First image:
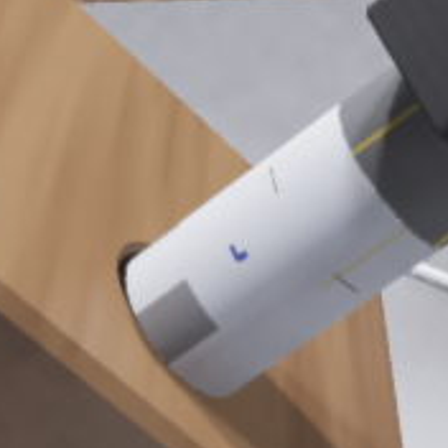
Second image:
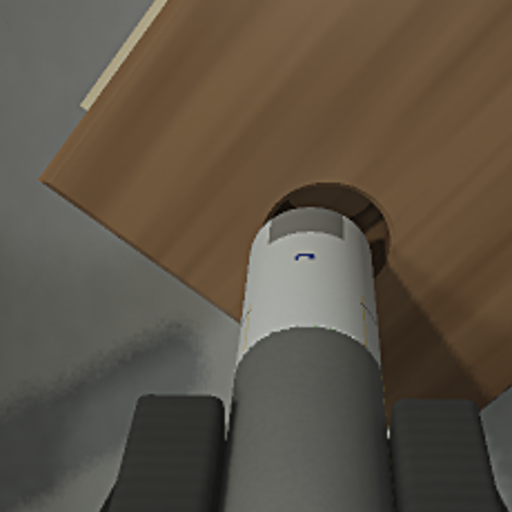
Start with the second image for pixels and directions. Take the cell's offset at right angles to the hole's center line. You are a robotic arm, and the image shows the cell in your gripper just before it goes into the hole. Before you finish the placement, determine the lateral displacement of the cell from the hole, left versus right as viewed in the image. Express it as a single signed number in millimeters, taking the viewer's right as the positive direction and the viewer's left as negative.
-3 mm

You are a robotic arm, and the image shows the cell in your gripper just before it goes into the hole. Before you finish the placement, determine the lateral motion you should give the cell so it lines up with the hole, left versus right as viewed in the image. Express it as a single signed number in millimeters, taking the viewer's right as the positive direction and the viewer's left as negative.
+3 mm

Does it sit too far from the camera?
Yes.

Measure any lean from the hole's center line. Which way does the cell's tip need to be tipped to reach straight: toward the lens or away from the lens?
Away from the lens, by 2.8°.

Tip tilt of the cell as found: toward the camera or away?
As found, the tip is tilted 2.8° toward the camera.
